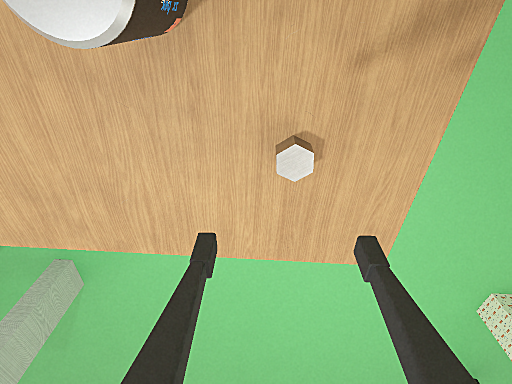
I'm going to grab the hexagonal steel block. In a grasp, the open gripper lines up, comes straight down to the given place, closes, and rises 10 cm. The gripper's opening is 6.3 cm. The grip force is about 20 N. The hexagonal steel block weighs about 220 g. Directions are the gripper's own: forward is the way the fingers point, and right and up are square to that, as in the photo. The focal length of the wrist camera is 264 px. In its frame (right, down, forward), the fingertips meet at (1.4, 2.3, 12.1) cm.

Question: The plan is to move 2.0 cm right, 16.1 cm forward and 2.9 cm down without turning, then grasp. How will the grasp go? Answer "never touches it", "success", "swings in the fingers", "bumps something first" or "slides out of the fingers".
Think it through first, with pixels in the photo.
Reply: Open fingertips: (263, 150) and (325, 150)
Their height above the table: 1.5 cm
Way in: clear.
The fingers overlap it by 0.8 cm from their tips.
Width at the pads: 3.7 cm
Once gripped, the pads press on it head-on.
Weight: about 220 g
Center of mass: (293, 158), 1.1 cm horizontally from the middle of where it's gripped
The pads can hold that.
Answer: success
